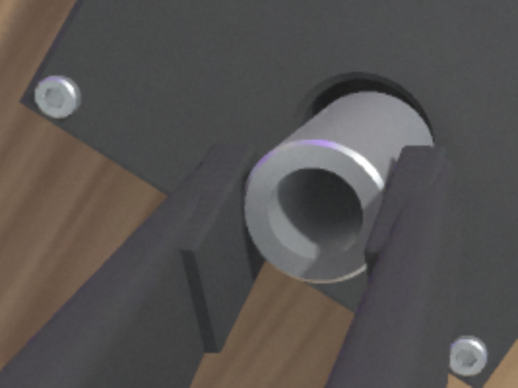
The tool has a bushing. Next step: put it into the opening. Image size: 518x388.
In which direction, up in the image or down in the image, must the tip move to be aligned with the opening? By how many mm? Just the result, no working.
Up, 0.8 mm
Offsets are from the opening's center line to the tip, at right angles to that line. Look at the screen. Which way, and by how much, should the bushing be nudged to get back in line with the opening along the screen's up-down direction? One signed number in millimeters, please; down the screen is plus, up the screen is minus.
-0.8 mm
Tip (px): [371, 154]
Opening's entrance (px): [361, 143]
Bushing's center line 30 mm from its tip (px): [317, 211]
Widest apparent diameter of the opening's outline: 131 px
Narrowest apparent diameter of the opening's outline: 121 px
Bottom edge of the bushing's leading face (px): [375, 214]
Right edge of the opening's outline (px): [426, 144]
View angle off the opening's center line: 20°
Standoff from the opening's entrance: 3.2 mm
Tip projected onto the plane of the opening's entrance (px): [376, 149]
